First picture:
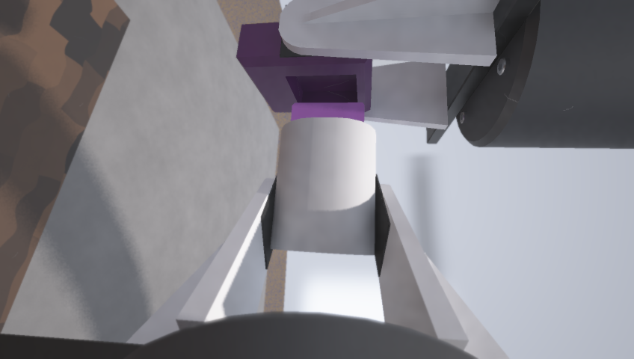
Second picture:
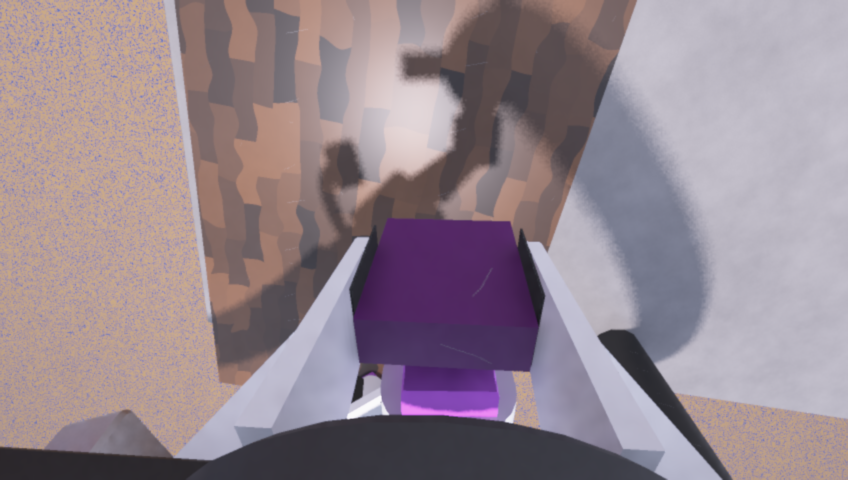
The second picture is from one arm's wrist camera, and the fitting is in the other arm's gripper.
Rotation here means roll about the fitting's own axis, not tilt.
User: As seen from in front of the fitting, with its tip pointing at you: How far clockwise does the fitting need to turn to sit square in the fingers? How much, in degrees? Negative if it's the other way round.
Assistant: -5.2

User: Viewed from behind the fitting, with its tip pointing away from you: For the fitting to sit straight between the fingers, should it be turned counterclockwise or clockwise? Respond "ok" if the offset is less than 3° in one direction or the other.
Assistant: Clockwise

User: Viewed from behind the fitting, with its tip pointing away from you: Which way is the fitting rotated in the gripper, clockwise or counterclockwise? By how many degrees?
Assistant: Counterclockwise, 5.2°

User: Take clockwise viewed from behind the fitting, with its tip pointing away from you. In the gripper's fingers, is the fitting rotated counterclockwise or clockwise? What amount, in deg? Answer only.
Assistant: Counterclockwise, 5.2°

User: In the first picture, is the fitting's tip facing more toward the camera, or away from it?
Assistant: Away
